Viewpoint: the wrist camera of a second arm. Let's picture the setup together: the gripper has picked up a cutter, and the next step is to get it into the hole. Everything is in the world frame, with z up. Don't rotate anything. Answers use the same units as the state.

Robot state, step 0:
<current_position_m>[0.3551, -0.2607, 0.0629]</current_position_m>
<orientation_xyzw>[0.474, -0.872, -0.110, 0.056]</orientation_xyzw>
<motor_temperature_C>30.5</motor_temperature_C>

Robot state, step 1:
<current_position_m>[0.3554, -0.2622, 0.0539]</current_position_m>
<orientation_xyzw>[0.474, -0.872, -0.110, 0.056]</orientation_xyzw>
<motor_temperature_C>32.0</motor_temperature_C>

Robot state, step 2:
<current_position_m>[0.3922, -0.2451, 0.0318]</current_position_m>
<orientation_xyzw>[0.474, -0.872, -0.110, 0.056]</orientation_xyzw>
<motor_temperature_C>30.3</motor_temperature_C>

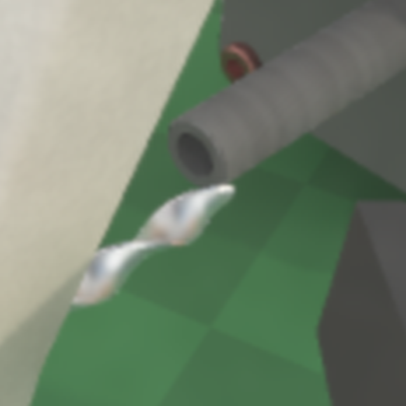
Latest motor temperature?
30.3 C

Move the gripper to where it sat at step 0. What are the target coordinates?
[0.3551, -0.2607, 0.0629]

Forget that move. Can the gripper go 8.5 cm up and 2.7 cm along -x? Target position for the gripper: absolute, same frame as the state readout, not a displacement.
[0.3652, -0.2451, 0.1168]
